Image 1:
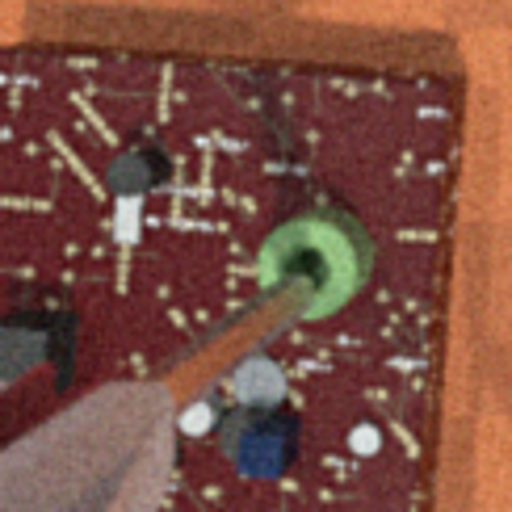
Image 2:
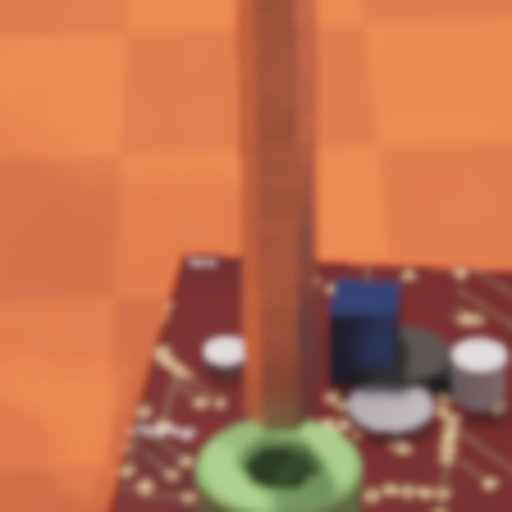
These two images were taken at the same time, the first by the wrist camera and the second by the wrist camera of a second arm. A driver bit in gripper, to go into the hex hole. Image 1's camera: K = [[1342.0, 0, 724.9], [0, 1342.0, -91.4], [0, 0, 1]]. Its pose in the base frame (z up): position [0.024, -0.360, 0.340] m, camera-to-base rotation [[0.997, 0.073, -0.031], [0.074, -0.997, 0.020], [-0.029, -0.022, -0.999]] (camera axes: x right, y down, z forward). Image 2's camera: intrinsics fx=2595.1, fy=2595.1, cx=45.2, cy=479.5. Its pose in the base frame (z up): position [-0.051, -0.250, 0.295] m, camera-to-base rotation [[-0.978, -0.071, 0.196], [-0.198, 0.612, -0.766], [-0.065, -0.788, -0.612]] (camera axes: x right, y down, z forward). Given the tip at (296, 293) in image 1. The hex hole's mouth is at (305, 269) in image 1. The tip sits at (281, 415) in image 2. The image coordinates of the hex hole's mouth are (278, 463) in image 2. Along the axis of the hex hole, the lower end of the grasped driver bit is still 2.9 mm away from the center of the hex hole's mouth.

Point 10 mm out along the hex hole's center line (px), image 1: (276, 291)
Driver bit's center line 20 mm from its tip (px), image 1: (231, 342)
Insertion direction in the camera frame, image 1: [0.03, 0.02, 1.00]
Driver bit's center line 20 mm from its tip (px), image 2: (278, 189)
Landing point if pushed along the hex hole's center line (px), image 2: (281, 446)
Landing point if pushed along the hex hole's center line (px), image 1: (304, 287)
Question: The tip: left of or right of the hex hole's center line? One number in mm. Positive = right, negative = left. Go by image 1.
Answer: -0.1
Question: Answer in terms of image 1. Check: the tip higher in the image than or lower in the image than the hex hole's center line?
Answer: Lower
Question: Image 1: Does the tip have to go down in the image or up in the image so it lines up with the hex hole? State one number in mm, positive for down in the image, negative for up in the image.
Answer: -2.1
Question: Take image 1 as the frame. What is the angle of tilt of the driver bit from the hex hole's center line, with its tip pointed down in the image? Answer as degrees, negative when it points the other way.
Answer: 0
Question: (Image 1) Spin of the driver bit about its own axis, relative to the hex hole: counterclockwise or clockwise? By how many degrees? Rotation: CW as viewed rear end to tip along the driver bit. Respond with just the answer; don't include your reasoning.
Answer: 6° counterclockwise
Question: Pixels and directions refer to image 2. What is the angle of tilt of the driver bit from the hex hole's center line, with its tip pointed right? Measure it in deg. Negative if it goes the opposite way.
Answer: 0
